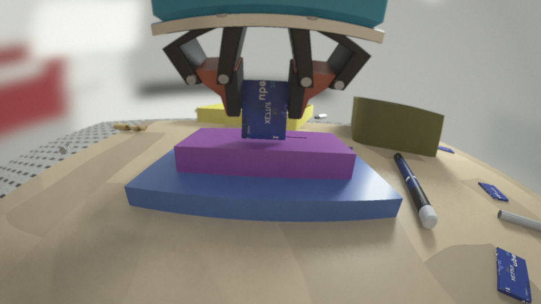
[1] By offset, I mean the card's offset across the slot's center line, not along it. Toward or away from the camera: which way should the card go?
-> Away from the camera
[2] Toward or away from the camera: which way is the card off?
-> Toward the camera
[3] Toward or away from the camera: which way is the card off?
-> Toward the camera
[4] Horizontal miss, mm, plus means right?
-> -13.6 mm
